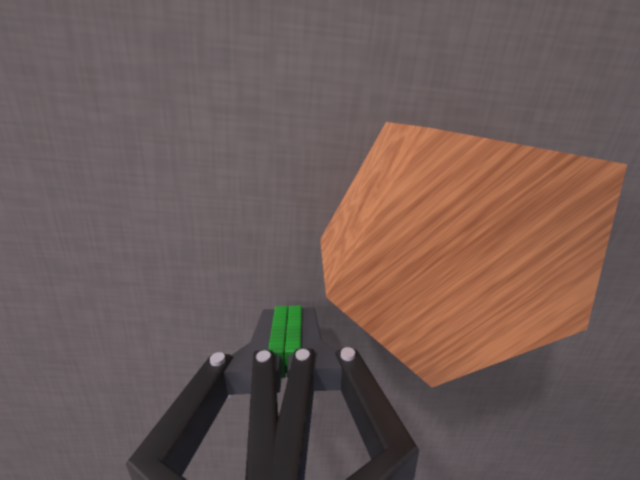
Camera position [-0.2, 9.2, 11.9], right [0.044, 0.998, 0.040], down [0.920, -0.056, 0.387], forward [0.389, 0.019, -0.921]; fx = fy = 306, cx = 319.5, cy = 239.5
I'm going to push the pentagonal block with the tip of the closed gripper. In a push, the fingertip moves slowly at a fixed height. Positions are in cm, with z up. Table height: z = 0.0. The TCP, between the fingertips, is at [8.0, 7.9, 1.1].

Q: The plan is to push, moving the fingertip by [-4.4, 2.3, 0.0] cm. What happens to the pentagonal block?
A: It slides, and turns clockwise by about 30° (seen from above).
